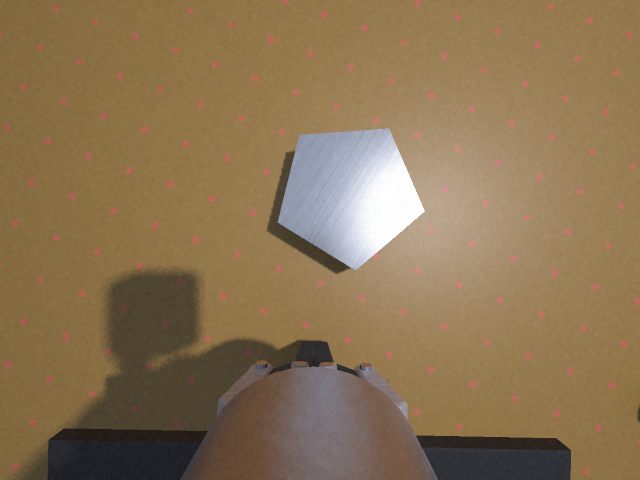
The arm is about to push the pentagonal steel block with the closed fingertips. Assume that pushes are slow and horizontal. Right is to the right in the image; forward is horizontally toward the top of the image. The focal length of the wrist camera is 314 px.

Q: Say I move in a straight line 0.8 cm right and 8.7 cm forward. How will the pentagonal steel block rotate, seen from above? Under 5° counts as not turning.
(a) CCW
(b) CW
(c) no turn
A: b

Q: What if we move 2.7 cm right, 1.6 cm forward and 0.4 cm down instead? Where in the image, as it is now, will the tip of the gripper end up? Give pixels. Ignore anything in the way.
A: (365, 326)

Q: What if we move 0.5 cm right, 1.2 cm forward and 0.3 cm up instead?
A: (323, 339)

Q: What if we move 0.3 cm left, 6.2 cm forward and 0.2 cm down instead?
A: (308, 239)
